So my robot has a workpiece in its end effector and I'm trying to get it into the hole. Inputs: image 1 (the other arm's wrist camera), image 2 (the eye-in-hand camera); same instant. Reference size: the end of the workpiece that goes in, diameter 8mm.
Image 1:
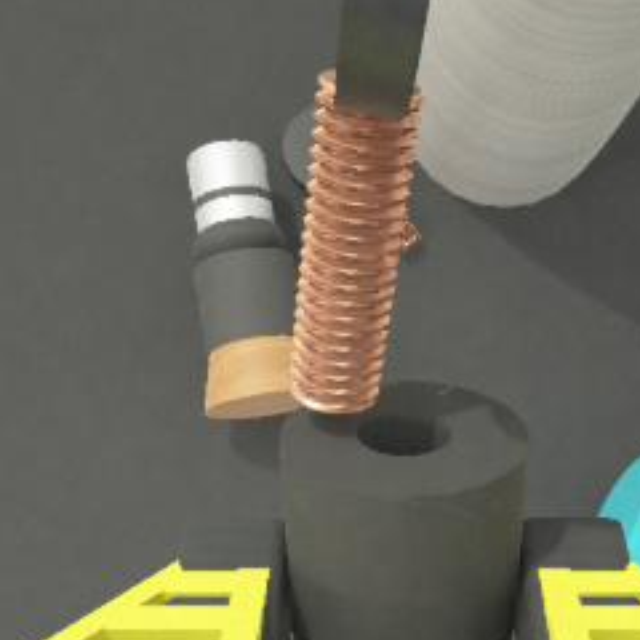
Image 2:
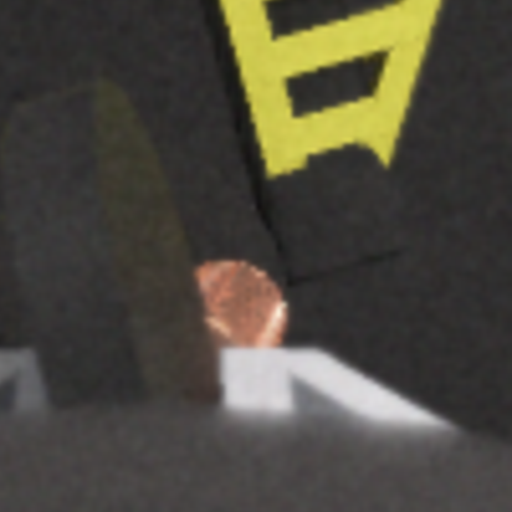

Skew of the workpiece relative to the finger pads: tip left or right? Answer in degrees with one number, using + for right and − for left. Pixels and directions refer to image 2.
8
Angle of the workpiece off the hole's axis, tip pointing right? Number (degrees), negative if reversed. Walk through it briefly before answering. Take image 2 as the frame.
Tip at (228, 317)
30 mm back along its center line: (168, 392)
If it were straight, that would be at (250, 388)
The difference has a component of 82.6 px left
At about 18.34 px/mm, that's 82.6 / 18.34 = 4.5 mm
Its rear end leans asin(4.5 / 30) = 9° that way, so its tip points right
Answer: 9
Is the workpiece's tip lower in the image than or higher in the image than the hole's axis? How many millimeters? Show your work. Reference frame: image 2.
Tip at (228, 317), hole at (131, 308)
Gap along the axis ≈ 2.8 mm
Pushed straight in, it lands at (226, 312)
Its miss has a component of 3.3 px toward the bottom of the picture
Scale that way ≈ 14.37 px/mm
Offset = 3.3 / 14.37 = 0.2 mm
Answer: Lower, 0.2 mm
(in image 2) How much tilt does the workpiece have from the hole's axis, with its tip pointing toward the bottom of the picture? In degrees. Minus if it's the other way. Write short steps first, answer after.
Tip at (228, 317)
30 mm back along its center line: (168, 392)
If it were straight, that would be at (250, 388)
The difference has a component of 5.6 px toward the bottom of the picture
At about 18.1 px/mm, that's 5.6 / 18.1 = 0.3 mm
Its rear end leans asin(0.3 / 30) = 1° that way, so its tip points toward the top of the picture
Answer: -1
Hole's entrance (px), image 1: (404, 433)
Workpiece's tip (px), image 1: (332, 393)
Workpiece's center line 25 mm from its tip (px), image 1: (372, 80)
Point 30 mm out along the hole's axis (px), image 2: (130, 376)
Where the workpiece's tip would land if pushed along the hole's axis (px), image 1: (333, 422)
